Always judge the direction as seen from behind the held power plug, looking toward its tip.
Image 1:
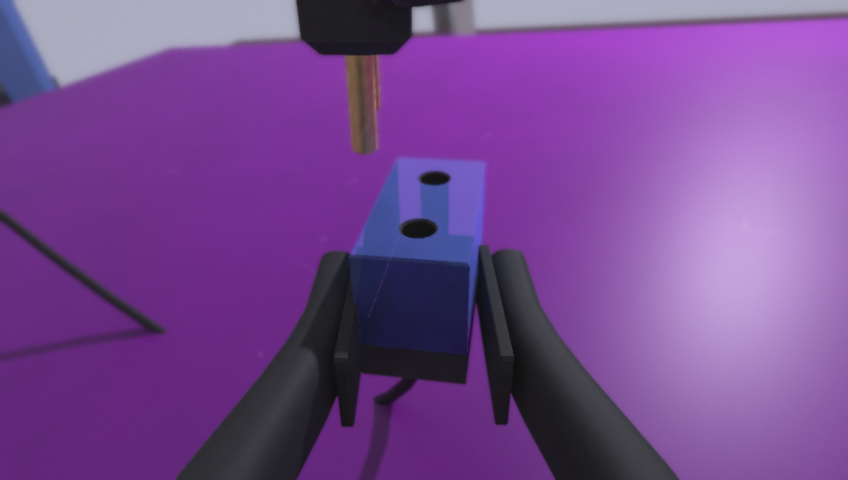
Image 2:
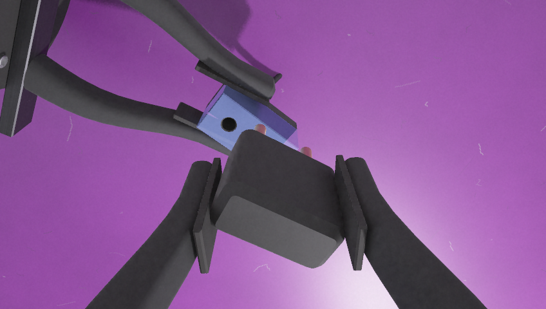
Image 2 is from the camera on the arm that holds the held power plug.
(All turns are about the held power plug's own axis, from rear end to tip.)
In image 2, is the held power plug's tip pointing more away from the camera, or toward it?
Away

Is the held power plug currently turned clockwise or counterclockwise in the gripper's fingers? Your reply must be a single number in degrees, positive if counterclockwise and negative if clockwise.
-29.1
